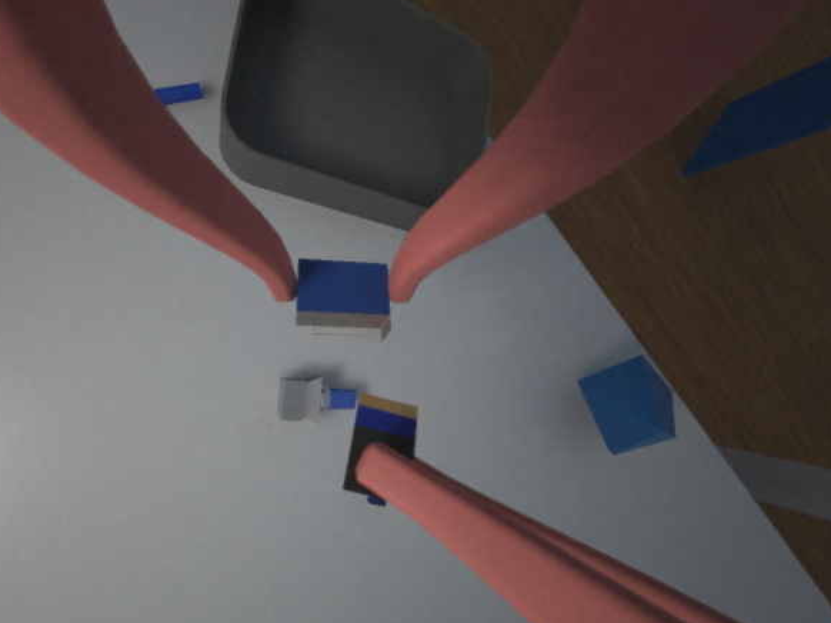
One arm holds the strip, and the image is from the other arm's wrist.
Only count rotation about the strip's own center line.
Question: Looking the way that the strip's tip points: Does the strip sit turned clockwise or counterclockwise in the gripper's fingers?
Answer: clockwise
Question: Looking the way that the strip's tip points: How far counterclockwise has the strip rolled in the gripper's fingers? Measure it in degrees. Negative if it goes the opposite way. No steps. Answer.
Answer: -30
